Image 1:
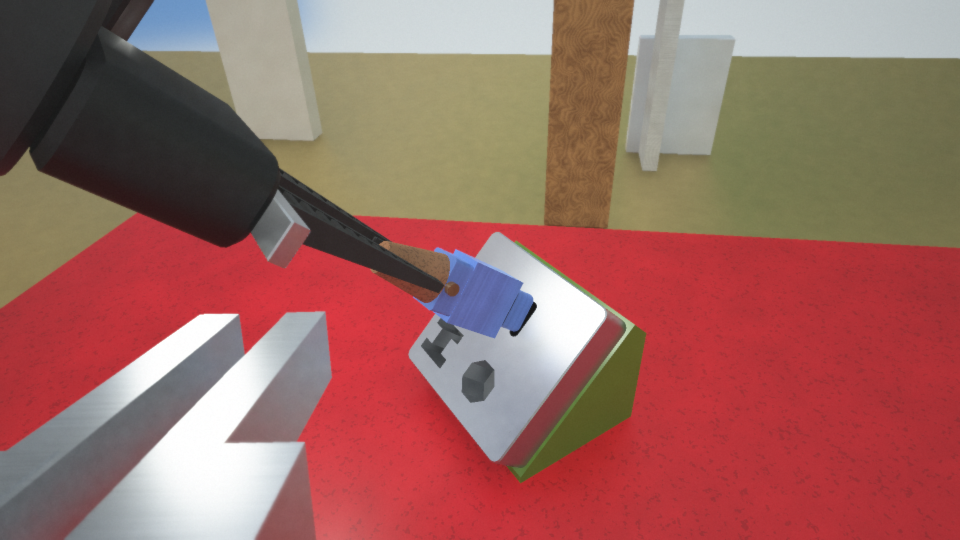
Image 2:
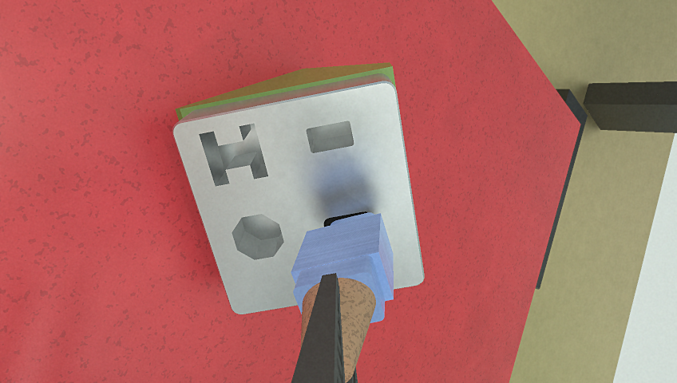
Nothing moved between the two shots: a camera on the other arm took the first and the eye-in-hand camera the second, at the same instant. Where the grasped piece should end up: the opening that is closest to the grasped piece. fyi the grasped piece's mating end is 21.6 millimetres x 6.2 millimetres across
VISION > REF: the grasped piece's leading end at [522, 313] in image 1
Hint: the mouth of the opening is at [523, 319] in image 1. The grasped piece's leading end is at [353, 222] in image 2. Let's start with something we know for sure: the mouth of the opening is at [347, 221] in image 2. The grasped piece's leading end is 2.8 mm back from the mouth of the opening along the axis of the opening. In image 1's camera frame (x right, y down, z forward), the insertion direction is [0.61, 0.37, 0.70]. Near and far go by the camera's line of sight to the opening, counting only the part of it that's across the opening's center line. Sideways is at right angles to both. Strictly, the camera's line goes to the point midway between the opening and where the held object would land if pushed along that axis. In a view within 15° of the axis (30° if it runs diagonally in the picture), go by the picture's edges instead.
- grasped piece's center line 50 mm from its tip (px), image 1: [455, 286]
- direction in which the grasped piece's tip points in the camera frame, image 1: [0.68, 0.30, 0.66]
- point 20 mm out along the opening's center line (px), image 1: [501, 307]
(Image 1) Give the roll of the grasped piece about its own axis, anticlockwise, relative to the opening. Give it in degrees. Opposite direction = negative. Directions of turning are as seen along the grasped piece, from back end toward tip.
6
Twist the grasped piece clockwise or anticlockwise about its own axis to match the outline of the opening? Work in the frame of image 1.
clockwise
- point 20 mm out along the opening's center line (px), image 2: [348, 242]
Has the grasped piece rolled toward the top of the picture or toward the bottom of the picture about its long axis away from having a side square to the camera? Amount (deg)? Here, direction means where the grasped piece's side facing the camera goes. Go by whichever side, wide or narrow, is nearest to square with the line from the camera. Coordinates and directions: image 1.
down, 8°
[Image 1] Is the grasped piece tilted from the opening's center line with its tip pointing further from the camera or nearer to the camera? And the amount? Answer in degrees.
nearer, 3°
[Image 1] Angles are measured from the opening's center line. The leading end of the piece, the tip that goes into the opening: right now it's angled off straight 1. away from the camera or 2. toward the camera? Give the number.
2
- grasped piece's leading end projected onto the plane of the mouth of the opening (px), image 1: [525, 314]
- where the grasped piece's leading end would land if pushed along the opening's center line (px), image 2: [353, 219]
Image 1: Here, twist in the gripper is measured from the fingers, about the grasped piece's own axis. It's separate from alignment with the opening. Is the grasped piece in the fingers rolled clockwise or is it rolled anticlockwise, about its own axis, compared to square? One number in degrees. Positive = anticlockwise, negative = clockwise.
7
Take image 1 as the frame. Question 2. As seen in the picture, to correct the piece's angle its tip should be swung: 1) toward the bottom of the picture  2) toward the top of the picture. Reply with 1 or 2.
1
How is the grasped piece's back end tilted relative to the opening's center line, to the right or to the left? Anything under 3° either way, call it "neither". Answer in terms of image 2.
left
